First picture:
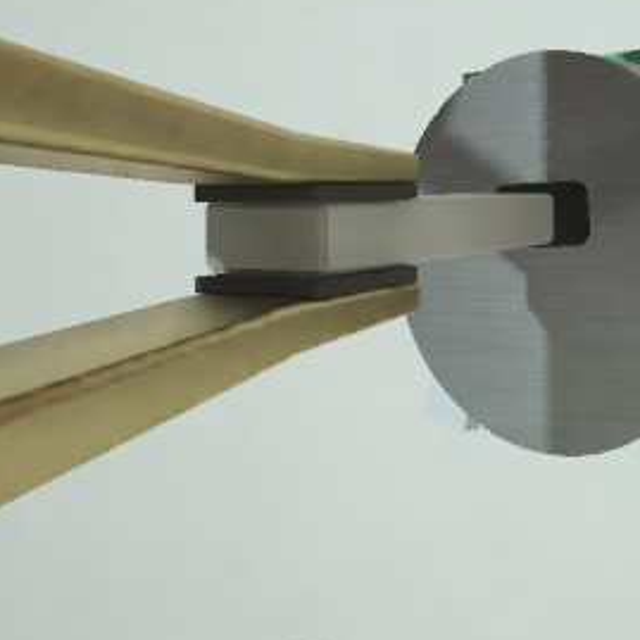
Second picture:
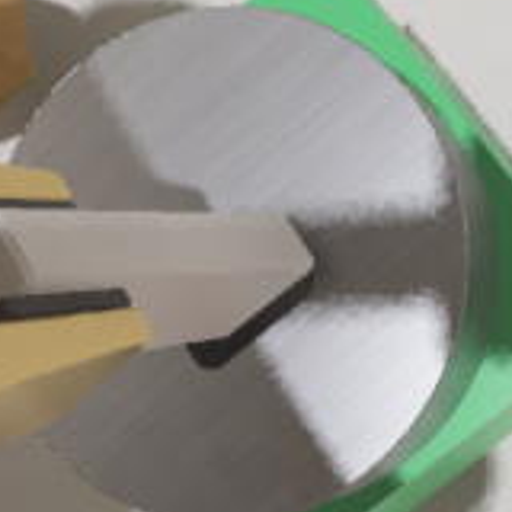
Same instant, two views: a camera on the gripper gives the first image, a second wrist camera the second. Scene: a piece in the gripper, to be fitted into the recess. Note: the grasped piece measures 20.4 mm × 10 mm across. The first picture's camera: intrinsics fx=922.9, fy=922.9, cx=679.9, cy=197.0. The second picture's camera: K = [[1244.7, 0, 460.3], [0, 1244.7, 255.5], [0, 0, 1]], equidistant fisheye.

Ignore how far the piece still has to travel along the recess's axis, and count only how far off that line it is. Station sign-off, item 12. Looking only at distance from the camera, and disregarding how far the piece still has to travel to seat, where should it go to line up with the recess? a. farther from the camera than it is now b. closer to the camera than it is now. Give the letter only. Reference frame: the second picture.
a
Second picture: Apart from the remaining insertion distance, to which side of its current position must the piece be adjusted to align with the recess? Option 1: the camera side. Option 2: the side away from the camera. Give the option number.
2
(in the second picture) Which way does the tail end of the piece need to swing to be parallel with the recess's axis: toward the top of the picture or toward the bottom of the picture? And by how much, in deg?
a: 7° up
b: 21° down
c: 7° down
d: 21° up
a
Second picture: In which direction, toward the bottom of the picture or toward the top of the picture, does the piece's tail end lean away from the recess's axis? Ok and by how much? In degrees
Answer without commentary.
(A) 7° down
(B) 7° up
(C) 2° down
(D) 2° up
A
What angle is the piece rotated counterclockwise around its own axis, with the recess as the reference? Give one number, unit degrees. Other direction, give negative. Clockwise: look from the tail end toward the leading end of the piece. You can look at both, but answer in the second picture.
-3
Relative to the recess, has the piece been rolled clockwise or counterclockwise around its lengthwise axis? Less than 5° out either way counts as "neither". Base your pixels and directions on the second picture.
neither
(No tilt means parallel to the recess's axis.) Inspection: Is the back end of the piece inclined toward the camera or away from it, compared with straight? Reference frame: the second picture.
The back end is inclined 6° away from the camera.
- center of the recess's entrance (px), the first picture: (540, 214)
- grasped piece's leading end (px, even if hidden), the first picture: (510, 218)
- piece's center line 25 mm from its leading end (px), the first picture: (443, 223)
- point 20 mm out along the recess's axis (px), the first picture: (477, 219)
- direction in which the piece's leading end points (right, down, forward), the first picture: [0.31, -0.02, 0.95]
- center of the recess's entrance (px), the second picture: (239, 299)
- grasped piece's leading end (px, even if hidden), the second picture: (253, 276)
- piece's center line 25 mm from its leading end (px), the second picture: (168, 282)
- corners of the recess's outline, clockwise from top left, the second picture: (160, 311), (272, 218), (321, 286), (207, 378)
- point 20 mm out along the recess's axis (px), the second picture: (189, 292)
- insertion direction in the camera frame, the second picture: [0.18, 0.08, 0.98]
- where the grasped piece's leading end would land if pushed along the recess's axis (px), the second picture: (261, 278)
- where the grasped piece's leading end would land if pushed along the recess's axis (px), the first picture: (521, 217)
